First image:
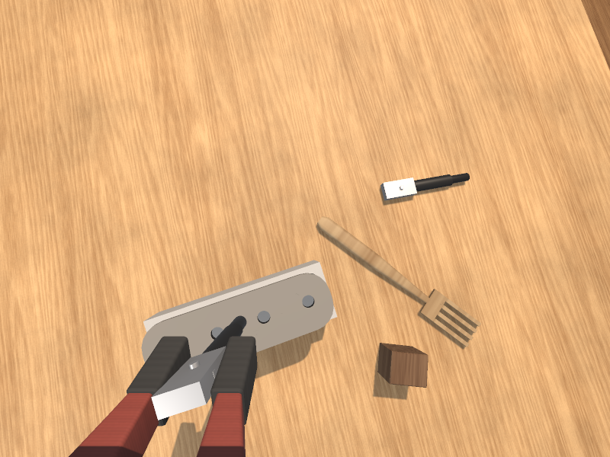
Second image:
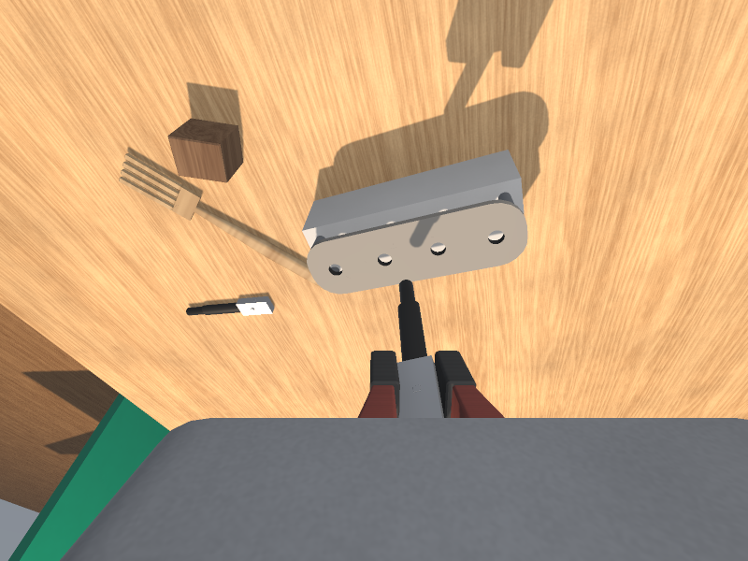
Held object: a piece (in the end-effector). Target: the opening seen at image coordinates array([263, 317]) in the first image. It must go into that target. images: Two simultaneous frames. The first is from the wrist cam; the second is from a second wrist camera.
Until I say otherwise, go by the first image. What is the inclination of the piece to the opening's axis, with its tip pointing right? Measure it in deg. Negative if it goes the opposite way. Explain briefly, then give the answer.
Tip at (240, 322)
50 mm back along its center line: (200, 373)
If it were straight, that would be at (222, 369)
The difference has a component of 22.1 px left
At about 3.74 px/mm, that's 22.1 / 3.74 = 5.9 mm
Its tail end leans asin(5.9 / 50) = 7° that way, so its tip points right
Answer: 7

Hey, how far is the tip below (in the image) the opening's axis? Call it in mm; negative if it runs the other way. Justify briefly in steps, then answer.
Tip at (240, 322), opening at (263, 317)
Gap along the axis ≈ 14.5 mm
Pushed straight in, it lands at (243, 314)
Its miss has a component of 3.5 px up in the image
Scale that way ≈ 2.04 px/mm
Offset = 3.5 / 2.04 = 1.7 mm
Answer: -1.7

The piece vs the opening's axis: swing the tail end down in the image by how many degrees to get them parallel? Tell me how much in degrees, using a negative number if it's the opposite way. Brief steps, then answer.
Tip at (240, 322)
50 mm back along its center line: (200, 373)
If it were straight, that would be at (222, 369)
The difference has a component of 3.1 px down in the image
At about 3.71 px/mm, that's 3.1 / 3.71 = 0.8 mm
Its tail end leans asin(0.8 / 50) = 1° that way, so its tip points up in the image
Answer: -1

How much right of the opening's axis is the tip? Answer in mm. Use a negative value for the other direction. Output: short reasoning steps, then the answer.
Tip at (240, 322), opening at (263, 317)
Gap along the axis ≈ 14.5 mm
Pushed straight in, it lands at (243, 314)
Its miss has a component of 20.5 px left
Scale that way ≈ 2.04 px/mm
Offset = 20.5 / 2.04 = 10.0 mm
Answer: -10.0
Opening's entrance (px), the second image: (384, 260)
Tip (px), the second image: (405, 284)
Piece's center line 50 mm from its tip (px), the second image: (418, 387)
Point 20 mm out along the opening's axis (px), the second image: (379, 288)
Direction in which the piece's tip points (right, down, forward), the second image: [0.00, -0.59, 0.81]
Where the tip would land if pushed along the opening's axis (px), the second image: (407, 264)

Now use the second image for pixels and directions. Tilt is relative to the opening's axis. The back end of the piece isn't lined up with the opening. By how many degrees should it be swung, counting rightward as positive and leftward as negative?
-7°

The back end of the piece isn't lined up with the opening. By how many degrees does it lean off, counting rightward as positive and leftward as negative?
+7°
